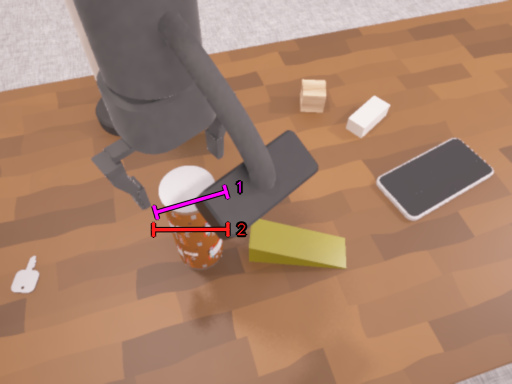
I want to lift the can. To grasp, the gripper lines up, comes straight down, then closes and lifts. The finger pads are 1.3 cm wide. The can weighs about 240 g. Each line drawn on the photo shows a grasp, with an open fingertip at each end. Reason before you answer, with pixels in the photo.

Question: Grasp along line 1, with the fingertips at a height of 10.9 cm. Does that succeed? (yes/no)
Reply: Open fingertips: (155, 212) and (226, 191)
Way in: clear.
The fingers overlap it by 2.5 cm from their tips.
Width at the pads: 5.2 cm
Once gripped, the pads press on it head-on.
Weight: about 240 g
Center of mass: (195, 222), 0.1 cm horizontally from the middle of where it's gripped
The pads can hold that.
Answer: yes
